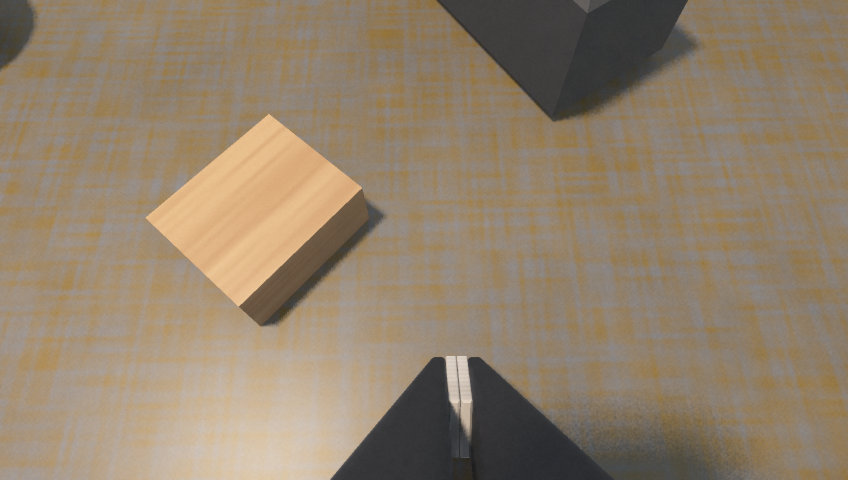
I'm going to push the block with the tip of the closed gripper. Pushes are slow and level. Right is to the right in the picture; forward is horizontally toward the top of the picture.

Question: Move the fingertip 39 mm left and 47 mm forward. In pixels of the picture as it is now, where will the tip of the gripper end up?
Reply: [311, 206]

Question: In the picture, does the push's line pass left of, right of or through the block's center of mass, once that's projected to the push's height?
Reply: Right of it

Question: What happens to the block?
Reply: It slides, and turns counterclockwise by about 25° (seen from above).
